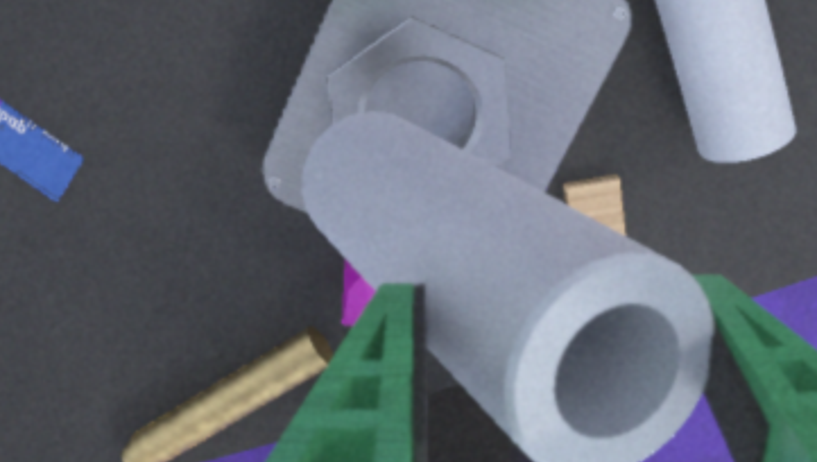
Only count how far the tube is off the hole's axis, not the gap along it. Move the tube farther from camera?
Yes

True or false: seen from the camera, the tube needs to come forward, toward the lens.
False

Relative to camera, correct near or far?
Far

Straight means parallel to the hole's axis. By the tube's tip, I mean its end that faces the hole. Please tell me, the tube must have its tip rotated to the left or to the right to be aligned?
To the right.

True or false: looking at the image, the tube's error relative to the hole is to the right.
False

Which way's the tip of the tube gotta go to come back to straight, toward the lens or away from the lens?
Toward

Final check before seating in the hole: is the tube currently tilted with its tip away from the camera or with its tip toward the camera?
It is tilted with its tip 6° away from the camera.

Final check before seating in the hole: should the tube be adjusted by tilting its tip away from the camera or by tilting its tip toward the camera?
It should be adjusted by tilting its tip 6° toward the camera.
